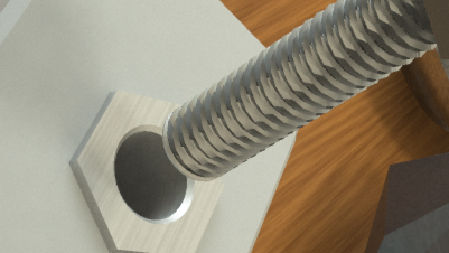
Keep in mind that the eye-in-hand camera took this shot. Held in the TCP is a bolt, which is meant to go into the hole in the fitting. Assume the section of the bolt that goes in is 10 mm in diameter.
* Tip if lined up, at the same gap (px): [214, 153]
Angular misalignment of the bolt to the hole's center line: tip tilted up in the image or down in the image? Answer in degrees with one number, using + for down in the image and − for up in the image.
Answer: 9
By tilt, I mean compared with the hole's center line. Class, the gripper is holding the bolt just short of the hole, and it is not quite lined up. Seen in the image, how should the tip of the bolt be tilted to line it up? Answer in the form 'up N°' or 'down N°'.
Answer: up 9°
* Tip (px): [194, 145]
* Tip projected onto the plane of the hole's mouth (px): [135, 166]
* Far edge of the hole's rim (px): [187, 162]
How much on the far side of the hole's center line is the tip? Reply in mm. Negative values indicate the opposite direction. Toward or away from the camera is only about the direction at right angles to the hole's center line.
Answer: -2.7
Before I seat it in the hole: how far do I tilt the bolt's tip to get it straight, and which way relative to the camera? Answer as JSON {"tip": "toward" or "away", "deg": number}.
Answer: {"tip": "toward", "deg": 2}
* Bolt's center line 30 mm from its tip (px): [364, 36]
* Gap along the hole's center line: 10.7 mm
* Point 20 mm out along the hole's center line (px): [269, 133]
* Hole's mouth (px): [155, 173]
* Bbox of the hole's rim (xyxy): [118, 129, 190, 218]
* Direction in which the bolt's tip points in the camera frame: [-0.74, 0.44, 0.51]
